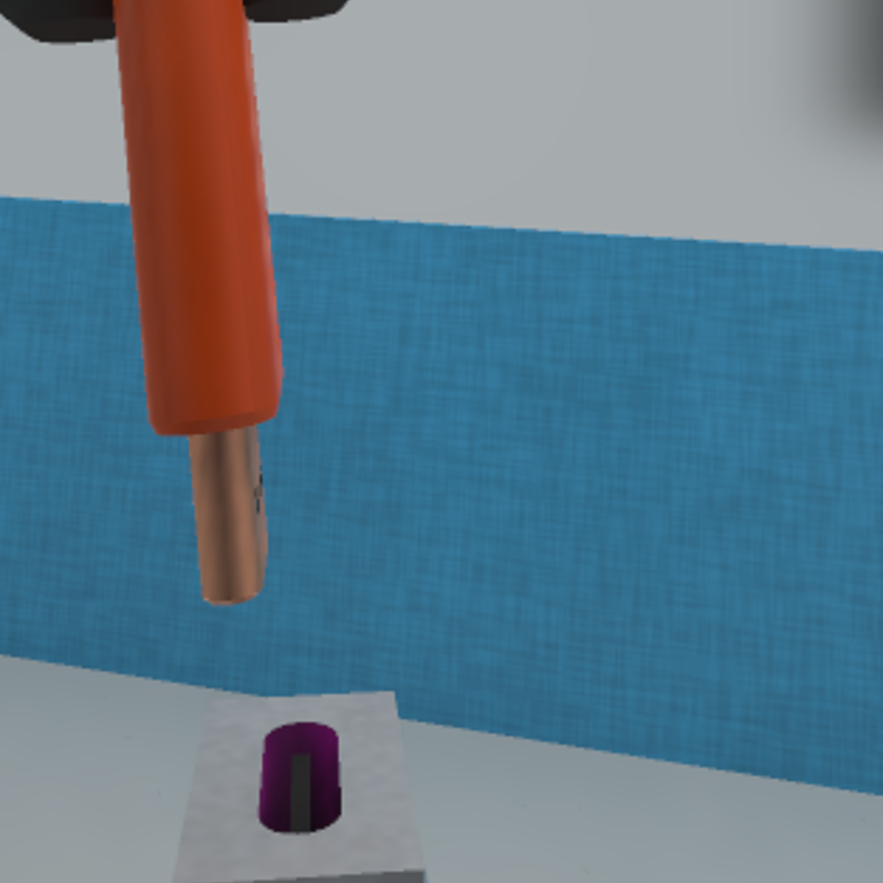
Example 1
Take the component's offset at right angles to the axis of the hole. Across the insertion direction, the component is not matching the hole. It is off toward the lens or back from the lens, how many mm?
Back from the lens, 4.2 mm.

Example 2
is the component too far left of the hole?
yes

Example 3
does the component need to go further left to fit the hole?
no

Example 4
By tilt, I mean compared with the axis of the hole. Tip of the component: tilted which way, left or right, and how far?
6° to the right

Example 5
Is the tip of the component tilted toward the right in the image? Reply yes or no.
yes
